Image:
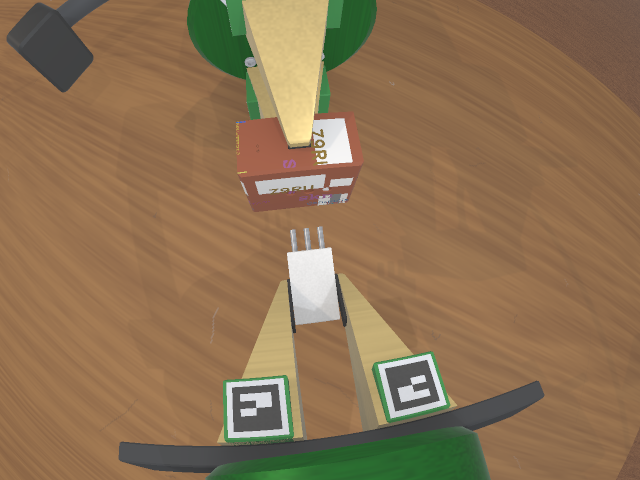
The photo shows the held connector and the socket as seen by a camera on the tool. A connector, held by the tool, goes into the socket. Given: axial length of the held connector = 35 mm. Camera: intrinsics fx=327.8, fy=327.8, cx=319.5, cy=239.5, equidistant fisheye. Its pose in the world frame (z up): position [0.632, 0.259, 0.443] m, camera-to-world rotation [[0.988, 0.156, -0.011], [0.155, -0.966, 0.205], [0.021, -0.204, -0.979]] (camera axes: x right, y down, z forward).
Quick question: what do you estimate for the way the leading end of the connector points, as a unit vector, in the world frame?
[-0.28, 0.96, 0.10]

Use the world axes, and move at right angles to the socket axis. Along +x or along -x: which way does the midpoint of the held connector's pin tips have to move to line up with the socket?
+x

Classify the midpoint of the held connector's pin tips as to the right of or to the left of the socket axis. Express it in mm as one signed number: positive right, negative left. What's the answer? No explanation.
-2

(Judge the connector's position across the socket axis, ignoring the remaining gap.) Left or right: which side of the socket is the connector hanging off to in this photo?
left

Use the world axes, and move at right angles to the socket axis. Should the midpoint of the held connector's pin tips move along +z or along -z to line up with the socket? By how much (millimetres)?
+z, 33 mm

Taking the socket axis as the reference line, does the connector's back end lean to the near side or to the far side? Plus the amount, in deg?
Far side, 7.4 degrees

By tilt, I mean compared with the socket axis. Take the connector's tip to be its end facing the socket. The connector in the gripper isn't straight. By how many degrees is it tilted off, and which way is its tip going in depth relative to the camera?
7.4°, tip toward the camera

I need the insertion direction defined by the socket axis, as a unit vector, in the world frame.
[-0.28, 0.96, -0.03]

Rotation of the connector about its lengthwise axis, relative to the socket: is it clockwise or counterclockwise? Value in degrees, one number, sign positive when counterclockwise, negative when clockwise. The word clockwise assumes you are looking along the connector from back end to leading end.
0.0

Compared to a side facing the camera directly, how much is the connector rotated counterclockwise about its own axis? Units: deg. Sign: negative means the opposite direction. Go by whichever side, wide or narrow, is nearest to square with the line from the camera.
-2.8

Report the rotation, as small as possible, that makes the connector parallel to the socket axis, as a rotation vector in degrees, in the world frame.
[-7, -2, 0]

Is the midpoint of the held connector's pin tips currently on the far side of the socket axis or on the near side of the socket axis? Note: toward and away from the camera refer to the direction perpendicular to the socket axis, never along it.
Far side

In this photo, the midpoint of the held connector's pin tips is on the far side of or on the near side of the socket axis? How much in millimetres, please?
Far side, 33 mm
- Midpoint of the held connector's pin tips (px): [306, 228]
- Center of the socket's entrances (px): [309, 191]
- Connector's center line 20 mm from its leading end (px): [312, 281]
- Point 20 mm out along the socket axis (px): [318, 261]
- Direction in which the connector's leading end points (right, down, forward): [-0.12, -0.99, 0.11]
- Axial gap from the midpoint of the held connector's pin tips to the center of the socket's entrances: 1 mm
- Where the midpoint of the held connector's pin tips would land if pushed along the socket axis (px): [305, 224]
